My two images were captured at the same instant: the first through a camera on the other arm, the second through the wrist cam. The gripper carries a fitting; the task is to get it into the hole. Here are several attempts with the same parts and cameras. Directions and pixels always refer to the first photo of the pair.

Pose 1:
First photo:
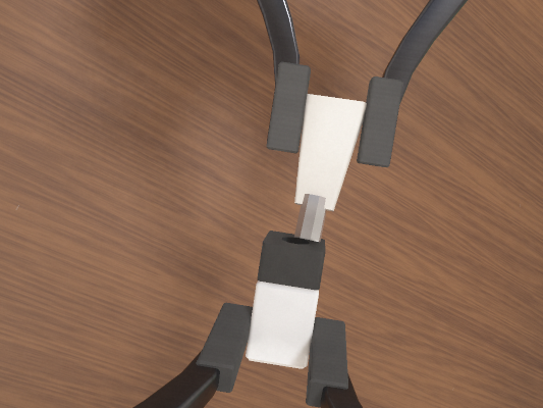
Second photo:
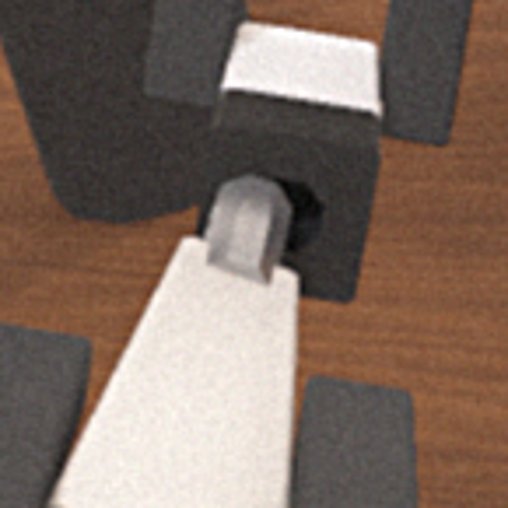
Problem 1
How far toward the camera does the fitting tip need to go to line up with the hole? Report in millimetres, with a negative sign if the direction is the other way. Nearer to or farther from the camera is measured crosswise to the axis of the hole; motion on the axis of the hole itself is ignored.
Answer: -1.0
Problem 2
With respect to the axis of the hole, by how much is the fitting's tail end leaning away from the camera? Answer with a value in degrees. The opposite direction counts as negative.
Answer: 14
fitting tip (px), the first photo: [307, 239]
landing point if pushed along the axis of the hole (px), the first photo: [306, 243]
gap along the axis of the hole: 1.0 mm

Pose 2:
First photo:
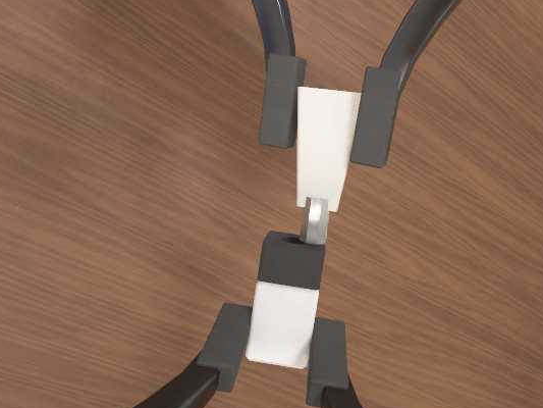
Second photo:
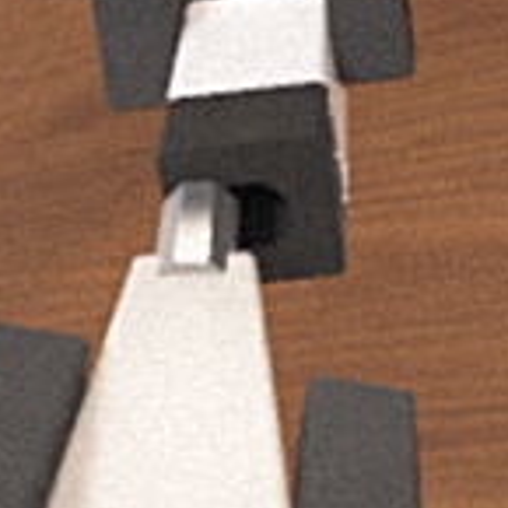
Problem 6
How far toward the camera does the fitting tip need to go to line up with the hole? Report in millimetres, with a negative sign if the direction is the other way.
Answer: -1.7
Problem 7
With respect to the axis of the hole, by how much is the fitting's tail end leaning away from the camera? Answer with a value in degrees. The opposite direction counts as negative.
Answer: 0
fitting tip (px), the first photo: [312, 241]
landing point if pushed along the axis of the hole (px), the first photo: [312, 244]
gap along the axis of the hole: 0.9 mm

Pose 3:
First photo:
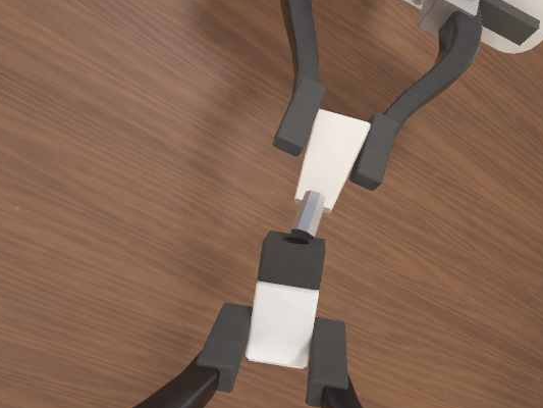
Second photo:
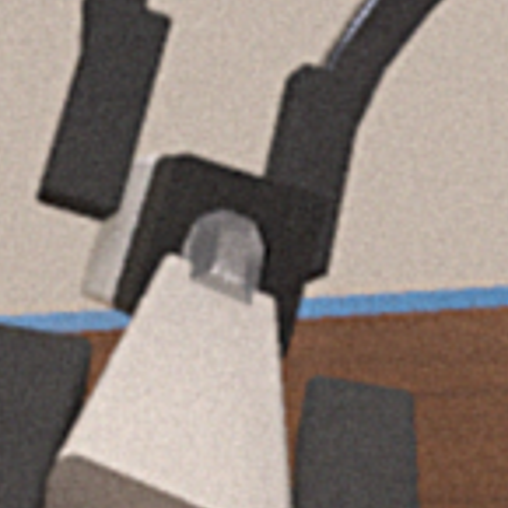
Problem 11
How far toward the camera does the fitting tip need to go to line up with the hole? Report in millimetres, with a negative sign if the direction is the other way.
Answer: -0.9
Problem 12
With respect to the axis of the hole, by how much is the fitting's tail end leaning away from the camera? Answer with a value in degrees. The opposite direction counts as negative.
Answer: 32
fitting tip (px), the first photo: [302, 234]
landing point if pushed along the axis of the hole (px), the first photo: [301, 242]
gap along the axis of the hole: 2.1 mm

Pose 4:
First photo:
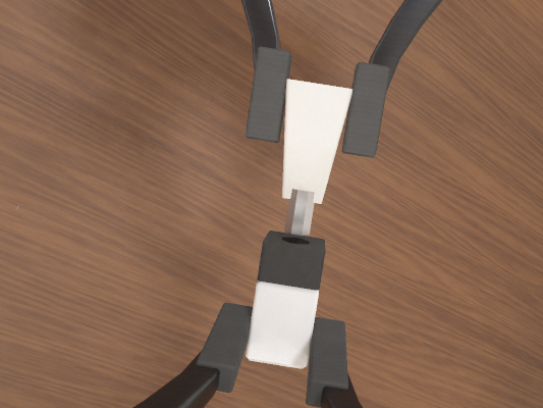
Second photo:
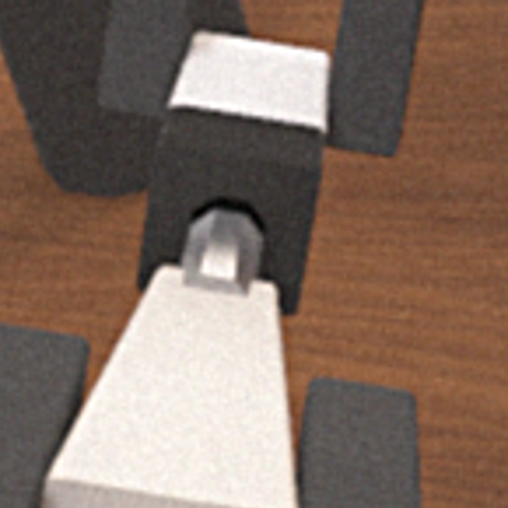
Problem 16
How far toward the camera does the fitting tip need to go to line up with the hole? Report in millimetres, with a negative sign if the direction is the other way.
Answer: 0.0
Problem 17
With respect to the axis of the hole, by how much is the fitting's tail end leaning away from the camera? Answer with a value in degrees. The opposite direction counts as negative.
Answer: 0
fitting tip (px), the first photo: [296, 232]
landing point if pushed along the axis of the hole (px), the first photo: [295, 240]
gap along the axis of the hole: 2.3 mm

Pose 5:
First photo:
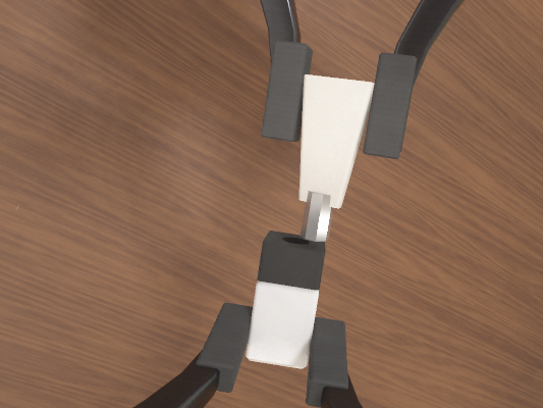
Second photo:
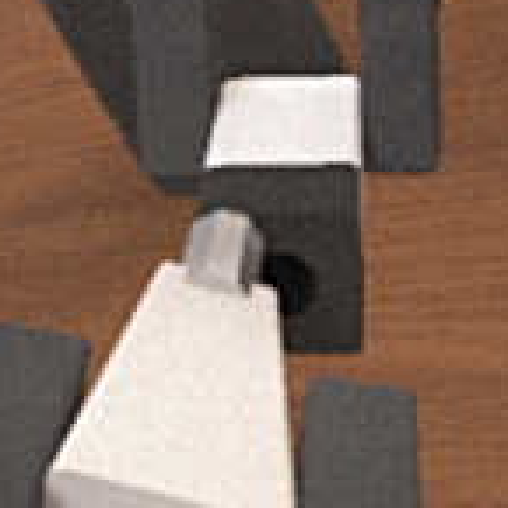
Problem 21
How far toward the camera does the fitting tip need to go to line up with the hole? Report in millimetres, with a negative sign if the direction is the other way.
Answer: -6.9
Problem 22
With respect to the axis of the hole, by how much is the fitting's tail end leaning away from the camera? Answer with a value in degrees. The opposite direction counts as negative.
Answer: -3
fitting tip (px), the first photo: [314, 237]
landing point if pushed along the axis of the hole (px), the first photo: [312, 249]
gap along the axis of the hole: 3.1 mm

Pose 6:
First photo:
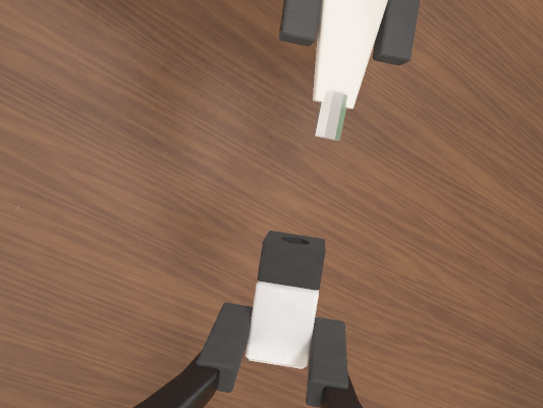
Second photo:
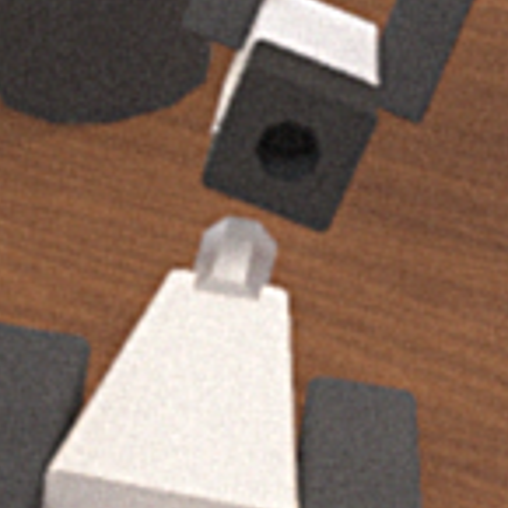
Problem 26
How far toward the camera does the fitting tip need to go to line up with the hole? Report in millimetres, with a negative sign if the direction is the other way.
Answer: -1.5
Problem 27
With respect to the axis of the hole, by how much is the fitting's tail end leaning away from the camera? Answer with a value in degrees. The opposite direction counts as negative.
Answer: 0
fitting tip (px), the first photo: [326, 138]
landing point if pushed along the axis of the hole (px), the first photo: [309, 244]
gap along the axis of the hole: 29.7 mm
